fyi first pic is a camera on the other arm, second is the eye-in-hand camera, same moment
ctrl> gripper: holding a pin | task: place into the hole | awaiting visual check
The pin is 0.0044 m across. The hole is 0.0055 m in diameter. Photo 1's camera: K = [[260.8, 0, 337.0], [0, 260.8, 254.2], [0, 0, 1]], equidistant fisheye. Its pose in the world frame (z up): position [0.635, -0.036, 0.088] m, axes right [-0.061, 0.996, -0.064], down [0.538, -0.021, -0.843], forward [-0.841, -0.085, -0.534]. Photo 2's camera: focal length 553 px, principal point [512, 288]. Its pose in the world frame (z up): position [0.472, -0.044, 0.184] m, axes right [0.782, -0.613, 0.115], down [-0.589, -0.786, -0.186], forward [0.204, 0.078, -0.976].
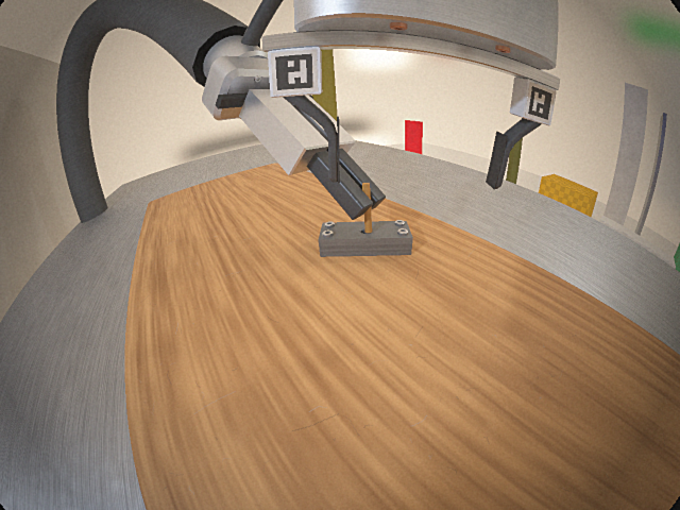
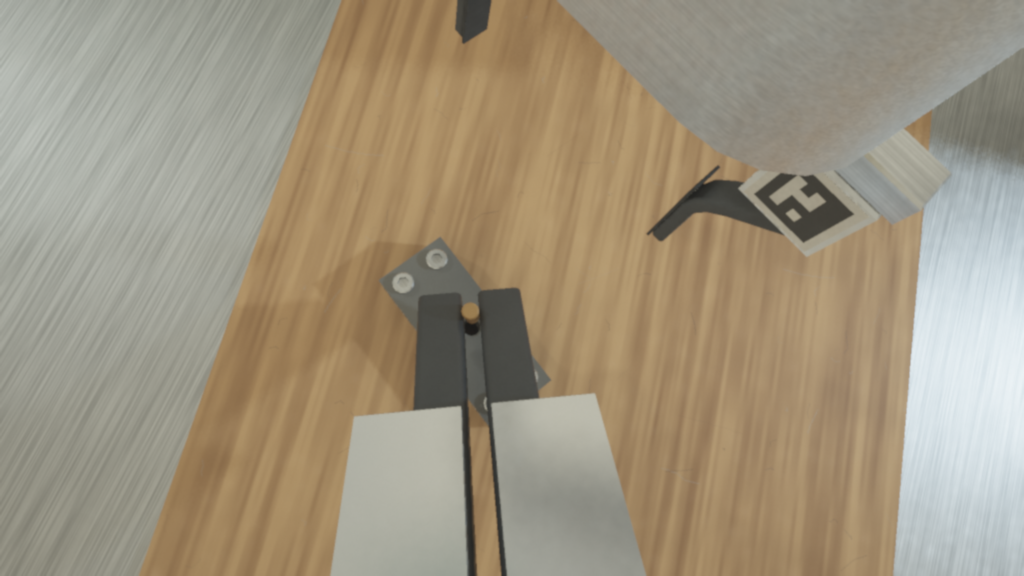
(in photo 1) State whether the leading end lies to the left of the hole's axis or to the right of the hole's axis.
right
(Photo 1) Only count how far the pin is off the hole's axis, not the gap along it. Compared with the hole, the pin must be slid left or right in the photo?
Left
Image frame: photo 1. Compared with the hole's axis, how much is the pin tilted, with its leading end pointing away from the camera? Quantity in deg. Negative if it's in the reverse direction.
-6.0
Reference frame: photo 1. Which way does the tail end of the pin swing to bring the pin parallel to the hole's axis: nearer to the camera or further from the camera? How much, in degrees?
nearer, 6.0 deg
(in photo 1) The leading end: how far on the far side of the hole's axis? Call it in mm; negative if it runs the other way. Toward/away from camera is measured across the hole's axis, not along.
-2
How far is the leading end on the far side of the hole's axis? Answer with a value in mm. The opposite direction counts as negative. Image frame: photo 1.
-2
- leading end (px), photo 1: [368, 232]
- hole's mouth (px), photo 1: [364, 231]
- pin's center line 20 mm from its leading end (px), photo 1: [367, 200]
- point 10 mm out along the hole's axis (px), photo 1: [364, 216]
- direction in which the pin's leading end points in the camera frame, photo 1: [0.09, 0.89, 0.44]
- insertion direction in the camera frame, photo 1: [0.06, 0.84, 0.53]
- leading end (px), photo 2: [472, 316]
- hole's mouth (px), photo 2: [471, 326]
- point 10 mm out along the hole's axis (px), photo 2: [472, 322]
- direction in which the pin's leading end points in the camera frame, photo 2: [-0.05, 0.09, 0.99]
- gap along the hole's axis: 0 mm
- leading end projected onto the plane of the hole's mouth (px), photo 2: [472, 316]
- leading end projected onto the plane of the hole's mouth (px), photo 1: [368, 232]
